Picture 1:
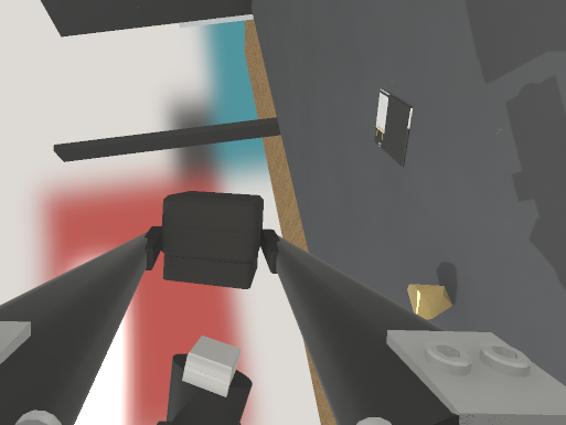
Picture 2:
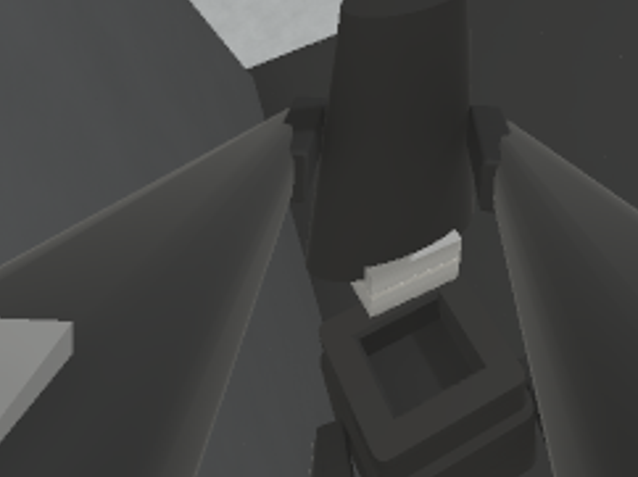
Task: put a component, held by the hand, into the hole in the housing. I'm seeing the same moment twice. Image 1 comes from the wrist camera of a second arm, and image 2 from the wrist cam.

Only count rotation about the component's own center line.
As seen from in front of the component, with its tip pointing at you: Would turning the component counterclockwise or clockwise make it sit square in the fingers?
Counterclockwise
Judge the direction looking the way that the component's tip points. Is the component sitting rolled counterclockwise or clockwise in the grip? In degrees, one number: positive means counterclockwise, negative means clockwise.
31
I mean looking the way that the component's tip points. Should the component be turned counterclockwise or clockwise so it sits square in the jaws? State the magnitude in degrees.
31 degrees clockwise
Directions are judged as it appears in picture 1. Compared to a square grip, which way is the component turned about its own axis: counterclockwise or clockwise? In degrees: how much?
31 degrees clockwise
